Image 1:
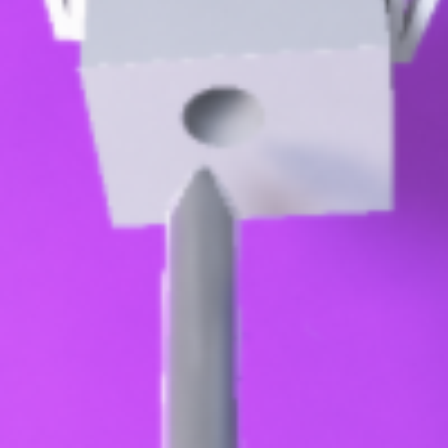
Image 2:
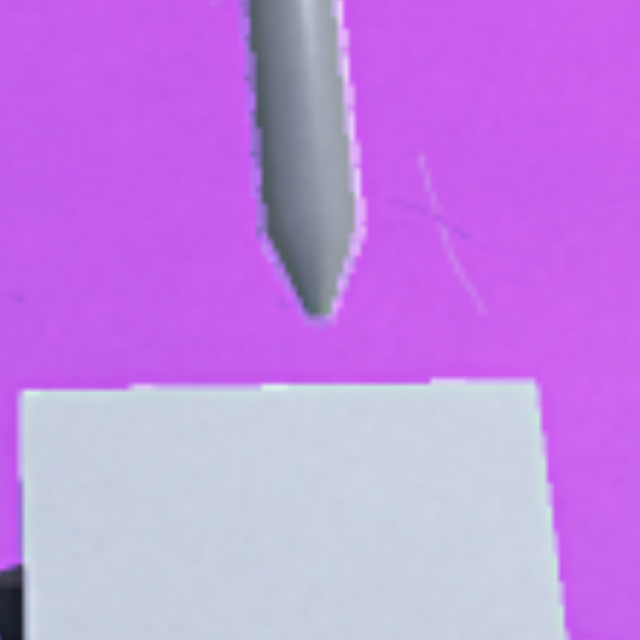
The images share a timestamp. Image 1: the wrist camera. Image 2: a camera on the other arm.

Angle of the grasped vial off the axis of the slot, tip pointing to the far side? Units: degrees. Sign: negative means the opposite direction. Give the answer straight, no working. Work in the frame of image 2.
0
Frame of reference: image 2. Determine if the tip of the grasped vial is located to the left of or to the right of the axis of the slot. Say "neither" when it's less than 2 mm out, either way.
Right
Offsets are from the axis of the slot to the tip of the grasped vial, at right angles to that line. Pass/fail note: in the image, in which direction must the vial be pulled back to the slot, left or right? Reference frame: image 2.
Left
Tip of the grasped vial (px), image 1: (202,169)
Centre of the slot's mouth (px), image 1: (223,117)
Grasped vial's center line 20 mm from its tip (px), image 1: (202,288)
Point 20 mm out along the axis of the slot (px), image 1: (224,229)
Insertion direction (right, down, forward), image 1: [0.01, -0.85, 0.52]
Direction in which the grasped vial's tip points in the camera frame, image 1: [0.01, -0.85, 0.53]
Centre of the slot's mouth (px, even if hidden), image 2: (295,434)
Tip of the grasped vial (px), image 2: (319,322)
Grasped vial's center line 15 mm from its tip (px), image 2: (305,160)
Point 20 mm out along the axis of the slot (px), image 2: (277,210)
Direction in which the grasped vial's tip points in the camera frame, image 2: [0.07, 0.96, -0.28]
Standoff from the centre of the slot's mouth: 9.6 mm
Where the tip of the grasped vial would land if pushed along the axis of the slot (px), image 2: (328,432)
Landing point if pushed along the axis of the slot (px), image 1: (202,117)
